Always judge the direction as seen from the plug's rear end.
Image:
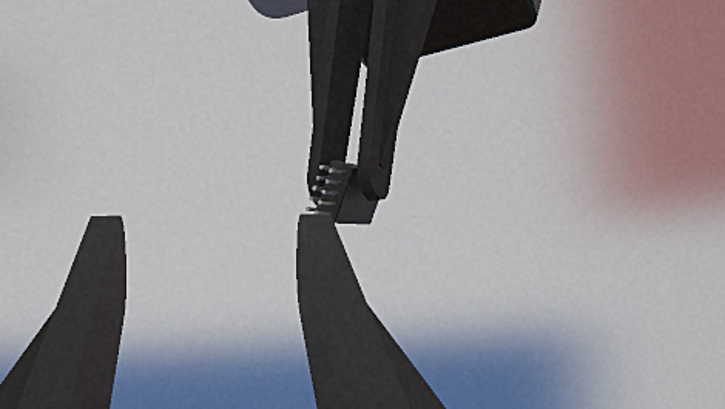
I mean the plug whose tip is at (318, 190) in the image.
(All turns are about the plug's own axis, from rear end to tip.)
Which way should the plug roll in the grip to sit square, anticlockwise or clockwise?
clockwise
